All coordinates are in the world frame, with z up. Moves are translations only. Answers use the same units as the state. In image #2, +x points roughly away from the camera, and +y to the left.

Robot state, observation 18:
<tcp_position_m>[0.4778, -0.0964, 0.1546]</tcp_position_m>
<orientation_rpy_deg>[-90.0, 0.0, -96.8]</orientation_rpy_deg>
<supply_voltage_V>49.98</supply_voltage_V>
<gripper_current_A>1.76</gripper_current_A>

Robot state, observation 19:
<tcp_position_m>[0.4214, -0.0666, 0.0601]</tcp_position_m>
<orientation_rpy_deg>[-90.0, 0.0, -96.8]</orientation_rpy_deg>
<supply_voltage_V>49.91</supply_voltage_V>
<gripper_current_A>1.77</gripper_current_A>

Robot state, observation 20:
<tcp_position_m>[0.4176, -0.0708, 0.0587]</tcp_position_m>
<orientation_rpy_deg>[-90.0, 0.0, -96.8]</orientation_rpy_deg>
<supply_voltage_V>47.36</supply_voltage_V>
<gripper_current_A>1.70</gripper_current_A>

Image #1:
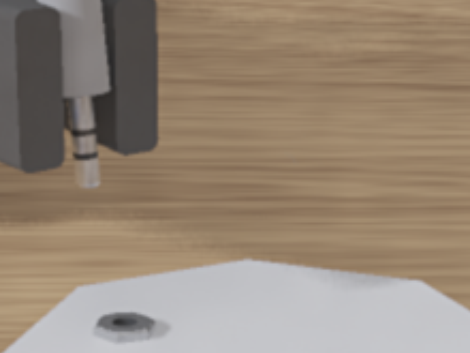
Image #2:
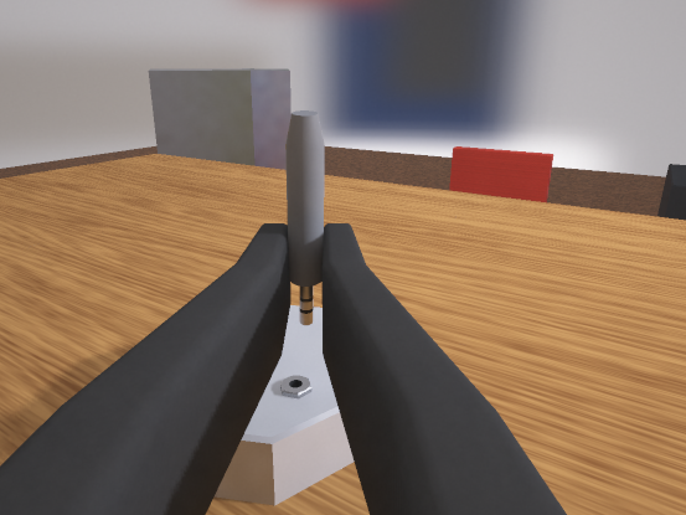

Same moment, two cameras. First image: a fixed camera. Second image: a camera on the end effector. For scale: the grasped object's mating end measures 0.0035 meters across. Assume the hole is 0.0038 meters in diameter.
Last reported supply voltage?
47.36 V
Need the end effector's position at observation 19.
[0.4214, -0.0666, 0.0601]
